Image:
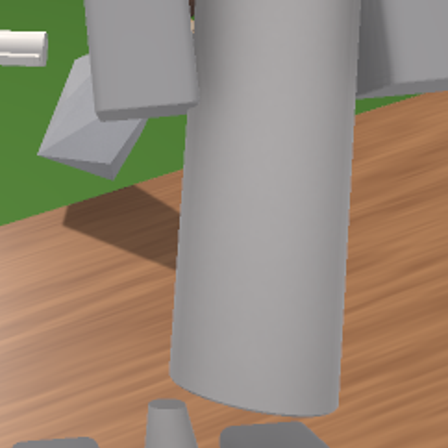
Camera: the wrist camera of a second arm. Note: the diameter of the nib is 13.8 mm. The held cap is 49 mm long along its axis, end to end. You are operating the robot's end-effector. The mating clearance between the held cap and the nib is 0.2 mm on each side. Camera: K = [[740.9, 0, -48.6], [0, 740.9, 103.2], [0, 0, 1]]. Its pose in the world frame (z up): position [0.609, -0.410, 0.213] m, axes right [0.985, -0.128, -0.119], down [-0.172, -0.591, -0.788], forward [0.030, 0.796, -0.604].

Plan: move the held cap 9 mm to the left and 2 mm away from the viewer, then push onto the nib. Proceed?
Not yet. Swing the held cap's rear end 10° to the left, pivoting on its leading end. Then make that move, and guide it straight on.

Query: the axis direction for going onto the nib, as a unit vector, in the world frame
[-0.10, -0.68, -0.73]

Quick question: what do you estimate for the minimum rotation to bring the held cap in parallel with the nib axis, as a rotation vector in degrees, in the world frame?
[-2, -7, 7]

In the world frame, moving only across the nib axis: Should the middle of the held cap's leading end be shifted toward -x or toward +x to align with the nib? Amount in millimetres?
-x, 8 mm

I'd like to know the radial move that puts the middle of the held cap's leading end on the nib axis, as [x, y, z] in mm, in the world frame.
[-8.1, 3.8, -2.5]

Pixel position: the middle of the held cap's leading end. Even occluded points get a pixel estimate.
(250, 389)

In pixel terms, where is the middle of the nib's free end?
(166, 403)

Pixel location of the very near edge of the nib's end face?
(166, 409)

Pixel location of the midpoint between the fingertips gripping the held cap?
(279, 100)

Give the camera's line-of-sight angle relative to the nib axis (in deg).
73°

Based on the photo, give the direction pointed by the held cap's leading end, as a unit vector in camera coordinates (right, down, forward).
[-0.09, 0.99, -0.07]

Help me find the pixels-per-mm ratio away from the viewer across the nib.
2.7

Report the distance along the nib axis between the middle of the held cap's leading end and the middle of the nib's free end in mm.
2 mm

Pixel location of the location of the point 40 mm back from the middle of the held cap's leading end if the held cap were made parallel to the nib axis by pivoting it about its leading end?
(209, 31)

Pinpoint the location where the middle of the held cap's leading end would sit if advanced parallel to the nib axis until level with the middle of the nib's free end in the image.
(252, 410)
